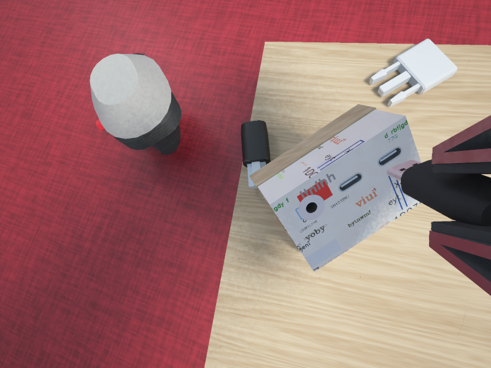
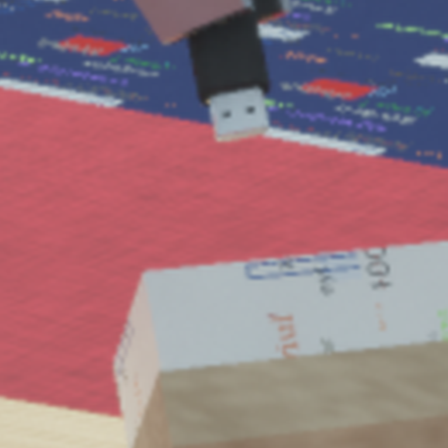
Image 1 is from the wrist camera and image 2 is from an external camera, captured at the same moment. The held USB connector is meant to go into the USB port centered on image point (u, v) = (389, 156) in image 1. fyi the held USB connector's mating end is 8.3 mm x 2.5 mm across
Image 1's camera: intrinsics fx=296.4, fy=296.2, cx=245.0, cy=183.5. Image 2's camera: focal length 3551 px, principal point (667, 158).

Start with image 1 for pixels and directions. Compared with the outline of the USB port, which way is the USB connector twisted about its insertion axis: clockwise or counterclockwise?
It's twisted clockwise.
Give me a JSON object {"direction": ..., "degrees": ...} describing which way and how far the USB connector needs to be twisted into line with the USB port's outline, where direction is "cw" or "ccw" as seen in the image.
{"direction": "ccw", "degrees": 14.5}
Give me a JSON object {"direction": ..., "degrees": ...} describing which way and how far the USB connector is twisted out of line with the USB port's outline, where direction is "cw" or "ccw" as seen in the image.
{"direction": "cw", "degrees": 14.5}
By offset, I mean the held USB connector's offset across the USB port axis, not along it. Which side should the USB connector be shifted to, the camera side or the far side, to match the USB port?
The far side, 13 mm.
